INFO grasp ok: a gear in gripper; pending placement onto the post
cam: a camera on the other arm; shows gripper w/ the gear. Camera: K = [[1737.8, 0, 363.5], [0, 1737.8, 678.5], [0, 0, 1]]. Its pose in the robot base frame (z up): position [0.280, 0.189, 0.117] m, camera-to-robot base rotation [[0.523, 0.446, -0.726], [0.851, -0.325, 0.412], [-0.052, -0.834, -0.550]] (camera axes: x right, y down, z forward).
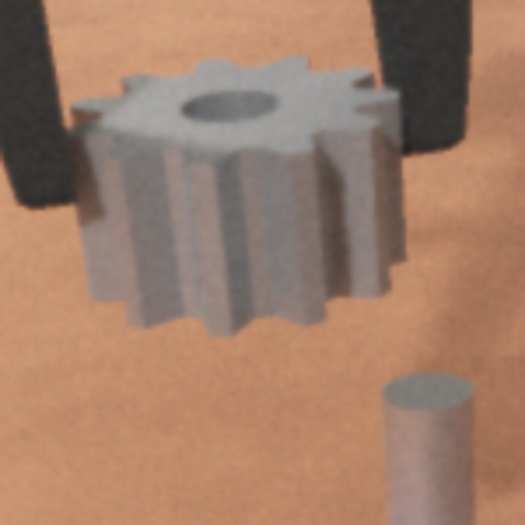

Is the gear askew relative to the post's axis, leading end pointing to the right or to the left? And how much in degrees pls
0°

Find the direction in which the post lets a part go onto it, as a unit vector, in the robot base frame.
[0.00, 0.00, -1.00]

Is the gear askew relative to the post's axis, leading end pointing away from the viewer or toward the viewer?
Away

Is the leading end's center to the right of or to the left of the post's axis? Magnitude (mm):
Left, 17 mm

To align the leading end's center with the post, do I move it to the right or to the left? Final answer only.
Right

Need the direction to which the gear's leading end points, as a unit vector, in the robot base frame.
[-0.03, 0.03, -1.00]

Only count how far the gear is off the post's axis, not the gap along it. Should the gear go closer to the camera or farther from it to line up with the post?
Closer

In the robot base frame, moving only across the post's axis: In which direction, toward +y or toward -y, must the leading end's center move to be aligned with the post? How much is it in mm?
+y, 11 mm

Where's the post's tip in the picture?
[427, 390]

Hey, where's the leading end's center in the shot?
[247, 269]

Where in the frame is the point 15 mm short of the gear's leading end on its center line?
[232, 120]

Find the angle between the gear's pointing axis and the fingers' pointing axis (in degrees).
20°

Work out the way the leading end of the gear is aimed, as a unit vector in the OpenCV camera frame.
[0.06, 0.81, 0.58]

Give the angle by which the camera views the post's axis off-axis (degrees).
66°

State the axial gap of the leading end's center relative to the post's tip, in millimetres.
11 mm

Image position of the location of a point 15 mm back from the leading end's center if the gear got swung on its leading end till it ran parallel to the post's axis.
[233, 119]

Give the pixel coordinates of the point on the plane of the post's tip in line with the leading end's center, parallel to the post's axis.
[256, 371]
